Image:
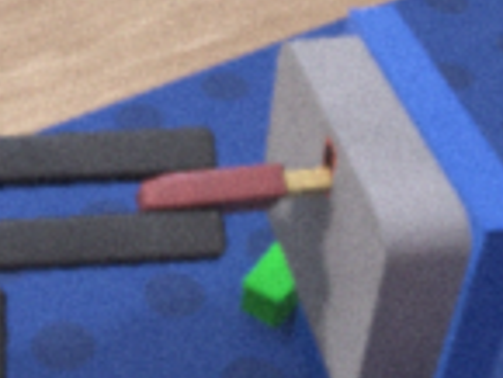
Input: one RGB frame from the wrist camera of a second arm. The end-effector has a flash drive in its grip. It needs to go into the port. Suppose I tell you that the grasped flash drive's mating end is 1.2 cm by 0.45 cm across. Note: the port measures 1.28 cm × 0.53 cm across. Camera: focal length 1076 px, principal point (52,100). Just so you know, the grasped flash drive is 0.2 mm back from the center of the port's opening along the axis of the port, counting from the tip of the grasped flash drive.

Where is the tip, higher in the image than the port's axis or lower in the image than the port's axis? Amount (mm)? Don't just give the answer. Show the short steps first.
Tip at (324,182), port at (327,168)
Gap along the axis ≈ 0.2 mm
Pushed straight in, it lands at (325,182)
Its miss has a component of 13.8 px down in the image
Scale that way ≈ 4.12 px/mm
Offset = 13.8 / 4.12 = 3.3 mm
So: Lower, 3.3 mm
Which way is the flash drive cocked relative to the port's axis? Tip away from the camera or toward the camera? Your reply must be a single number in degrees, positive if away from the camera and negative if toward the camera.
+1
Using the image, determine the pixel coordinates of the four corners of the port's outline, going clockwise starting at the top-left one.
(327,140), (334,154), (327,195), (321,180)
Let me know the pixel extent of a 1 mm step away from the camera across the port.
1.3
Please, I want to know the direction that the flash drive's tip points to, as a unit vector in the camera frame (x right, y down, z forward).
[0.99, -0.09, 0.09]
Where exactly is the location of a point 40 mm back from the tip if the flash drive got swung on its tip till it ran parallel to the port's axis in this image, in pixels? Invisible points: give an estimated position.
(163,196)
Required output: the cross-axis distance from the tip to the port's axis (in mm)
4.7 mm
